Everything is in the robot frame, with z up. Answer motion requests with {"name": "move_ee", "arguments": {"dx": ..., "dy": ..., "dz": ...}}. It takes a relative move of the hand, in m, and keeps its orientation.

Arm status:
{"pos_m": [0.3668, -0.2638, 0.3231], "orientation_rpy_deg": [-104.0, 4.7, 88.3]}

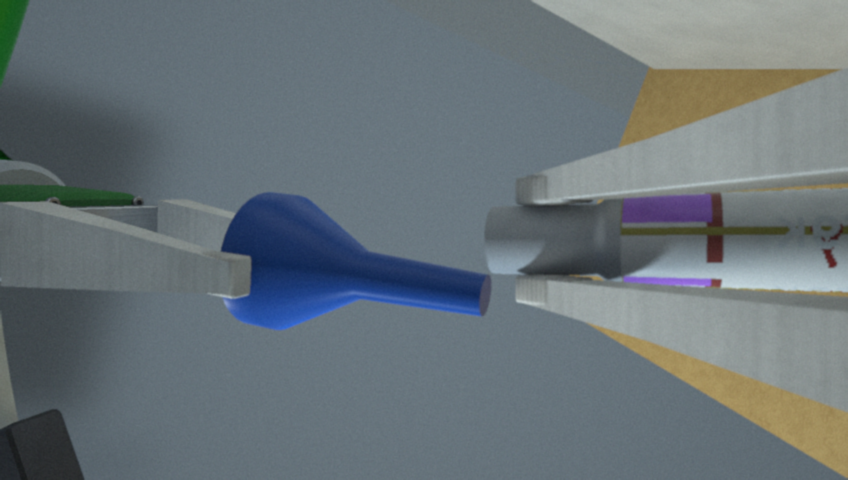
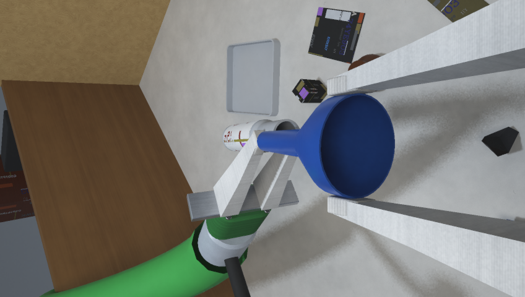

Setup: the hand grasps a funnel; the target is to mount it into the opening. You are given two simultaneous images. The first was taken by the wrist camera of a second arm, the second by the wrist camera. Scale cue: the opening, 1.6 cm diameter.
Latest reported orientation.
[-104.0, 4.7, 88.3]

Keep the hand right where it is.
{"name": "move_ee", "arguments": {"dx": 0.0000, "dy": 0.0000, "dz": 0.0000}}
